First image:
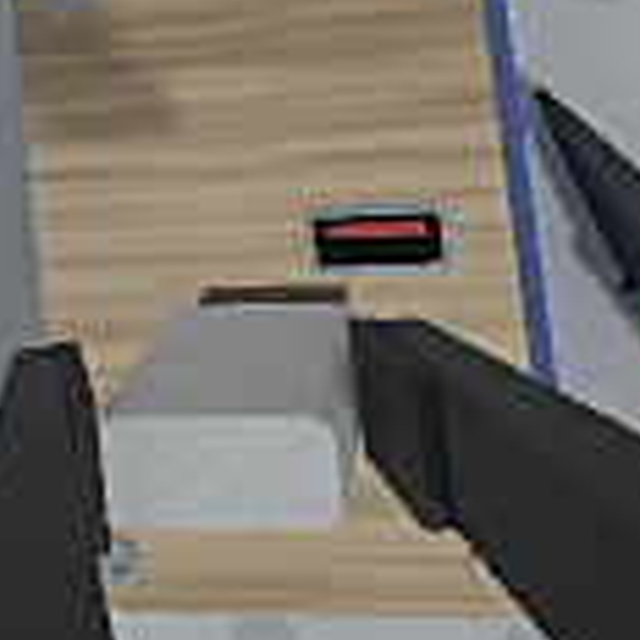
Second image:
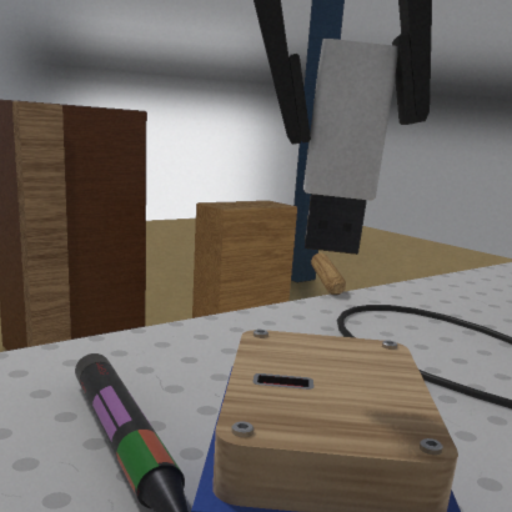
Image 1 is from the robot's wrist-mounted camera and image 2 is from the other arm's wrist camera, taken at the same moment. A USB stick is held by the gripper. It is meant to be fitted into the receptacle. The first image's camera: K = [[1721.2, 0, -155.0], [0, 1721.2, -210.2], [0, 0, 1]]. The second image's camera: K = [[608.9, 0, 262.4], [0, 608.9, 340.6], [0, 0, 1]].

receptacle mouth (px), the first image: [377, 240]
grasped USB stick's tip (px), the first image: [278, 311]
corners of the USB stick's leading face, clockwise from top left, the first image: [204, 286], [347, 282], [353, 336], [211, 339]
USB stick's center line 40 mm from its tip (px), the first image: [219, 462]
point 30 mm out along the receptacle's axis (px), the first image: [374, 302]
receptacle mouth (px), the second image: [283, 381]
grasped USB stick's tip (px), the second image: [330, 250]
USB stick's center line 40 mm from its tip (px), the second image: [358, 55]
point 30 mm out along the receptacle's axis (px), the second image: [294, 259]
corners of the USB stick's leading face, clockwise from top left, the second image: [304, 245], [356, 251], [358, 254], [304, 248]
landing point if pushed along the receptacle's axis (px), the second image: [316, 384]
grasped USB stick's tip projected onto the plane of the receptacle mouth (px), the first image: [298, 242]
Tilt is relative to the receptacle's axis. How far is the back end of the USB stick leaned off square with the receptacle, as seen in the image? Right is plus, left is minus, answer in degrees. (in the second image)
2°
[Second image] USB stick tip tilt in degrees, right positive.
-2
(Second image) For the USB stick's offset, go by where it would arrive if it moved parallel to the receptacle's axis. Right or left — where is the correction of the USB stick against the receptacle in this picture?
Left
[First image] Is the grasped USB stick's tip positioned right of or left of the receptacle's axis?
left
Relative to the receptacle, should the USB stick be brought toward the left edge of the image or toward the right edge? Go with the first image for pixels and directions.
It should be brought toward the right edge.
